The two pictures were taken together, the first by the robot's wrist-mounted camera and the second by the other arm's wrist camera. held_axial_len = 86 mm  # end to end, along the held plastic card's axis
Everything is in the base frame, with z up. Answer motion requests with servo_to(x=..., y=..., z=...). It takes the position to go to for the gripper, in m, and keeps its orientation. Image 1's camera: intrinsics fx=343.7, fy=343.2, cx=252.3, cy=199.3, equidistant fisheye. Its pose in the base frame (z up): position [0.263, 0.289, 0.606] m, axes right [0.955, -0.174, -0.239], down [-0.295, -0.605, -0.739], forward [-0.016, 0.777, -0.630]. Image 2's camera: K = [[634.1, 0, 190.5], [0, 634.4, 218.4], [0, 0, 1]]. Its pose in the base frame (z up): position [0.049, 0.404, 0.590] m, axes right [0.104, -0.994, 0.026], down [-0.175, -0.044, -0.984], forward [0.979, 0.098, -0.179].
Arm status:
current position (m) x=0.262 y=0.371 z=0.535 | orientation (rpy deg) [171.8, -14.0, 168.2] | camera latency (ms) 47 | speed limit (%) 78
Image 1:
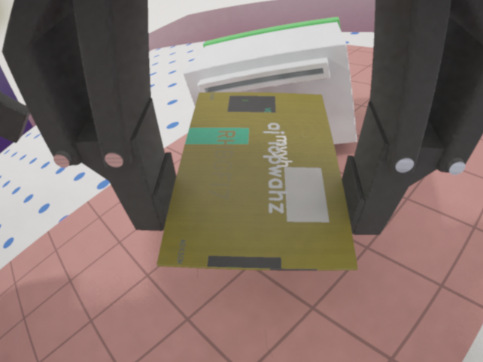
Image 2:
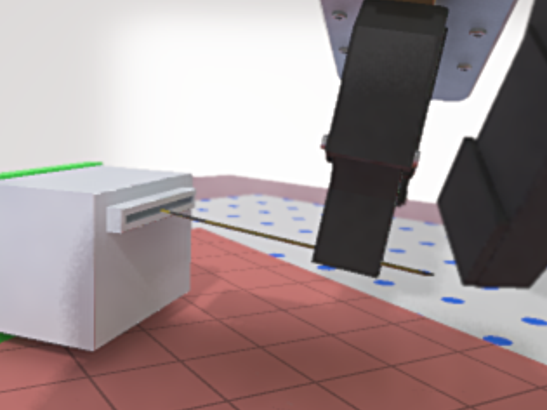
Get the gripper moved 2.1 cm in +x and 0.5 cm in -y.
servo_to(x=0.283, y=0.366, z=0.535)
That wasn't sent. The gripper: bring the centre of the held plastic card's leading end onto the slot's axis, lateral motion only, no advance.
servo_to(x=0.262, y=0.371, z=0.537)
